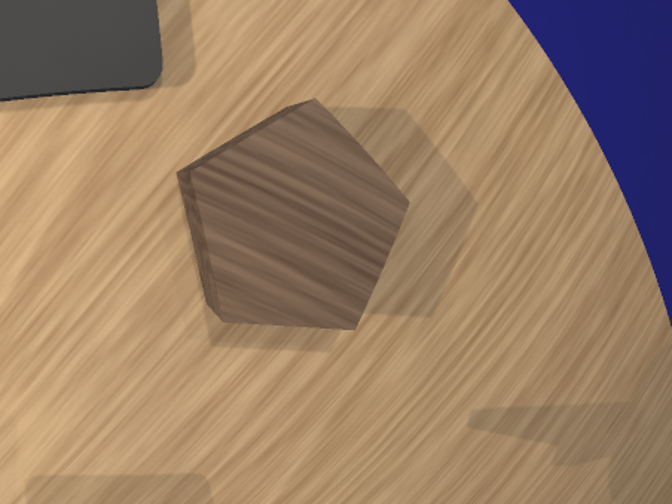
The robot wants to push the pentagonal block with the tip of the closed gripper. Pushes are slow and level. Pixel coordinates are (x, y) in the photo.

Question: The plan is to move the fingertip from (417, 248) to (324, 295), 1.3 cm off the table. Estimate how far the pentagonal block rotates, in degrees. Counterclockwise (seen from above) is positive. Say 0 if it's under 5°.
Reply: -30
